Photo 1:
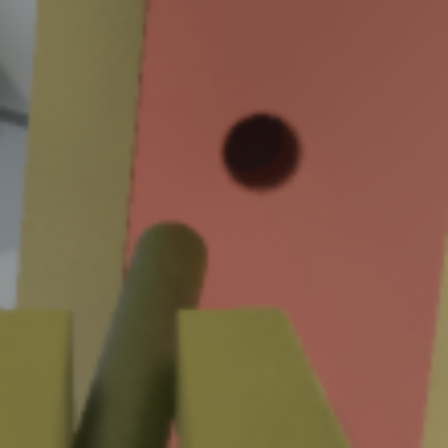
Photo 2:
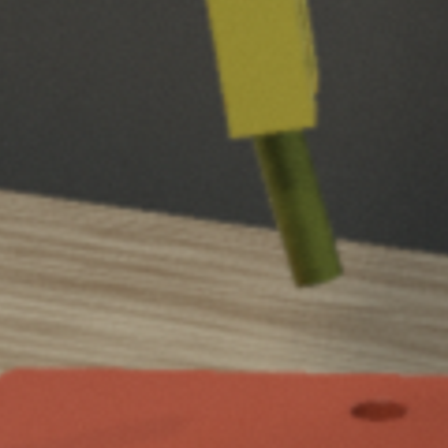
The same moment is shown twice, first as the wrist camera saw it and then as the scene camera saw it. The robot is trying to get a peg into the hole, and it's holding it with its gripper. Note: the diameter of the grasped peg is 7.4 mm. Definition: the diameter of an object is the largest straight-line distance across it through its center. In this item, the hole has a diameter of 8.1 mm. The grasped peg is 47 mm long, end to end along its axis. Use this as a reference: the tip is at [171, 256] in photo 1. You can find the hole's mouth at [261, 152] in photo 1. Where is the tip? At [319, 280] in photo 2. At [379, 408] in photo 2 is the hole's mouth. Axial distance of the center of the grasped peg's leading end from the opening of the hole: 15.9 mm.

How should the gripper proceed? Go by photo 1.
Swing the peg's tail end 8° right and 15° up in the image, pivoting on its tip. Move the peg 10 mm right and 9 mm up in the image. Then push it straight in.
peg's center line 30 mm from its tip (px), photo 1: [130, 407]
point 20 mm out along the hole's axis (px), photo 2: [379, 275]
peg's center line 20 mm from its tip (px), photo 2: [281, 147]
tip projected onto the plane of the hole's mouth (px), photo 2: [320, 383]
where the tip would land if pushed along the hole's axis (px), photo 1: [166, 232]
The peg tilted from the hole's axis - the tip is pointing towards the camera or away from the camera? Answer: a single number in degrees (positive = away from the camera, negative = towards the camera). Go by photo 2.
-8
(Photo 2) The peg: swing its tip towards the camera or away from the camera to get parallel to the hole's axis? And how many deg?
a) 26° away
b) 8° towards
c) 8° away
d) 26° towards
c
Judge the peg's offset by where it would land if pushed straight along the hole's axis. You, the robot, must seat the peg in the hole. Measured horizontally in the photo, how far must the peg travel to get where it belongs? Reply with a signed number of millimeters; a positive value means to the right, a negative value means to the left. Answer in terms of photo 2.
+8 mm
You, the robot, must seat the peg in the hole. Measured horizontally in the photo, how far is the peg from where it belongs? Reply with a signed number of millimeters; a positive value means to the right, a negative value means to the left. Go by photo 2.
-8 mm
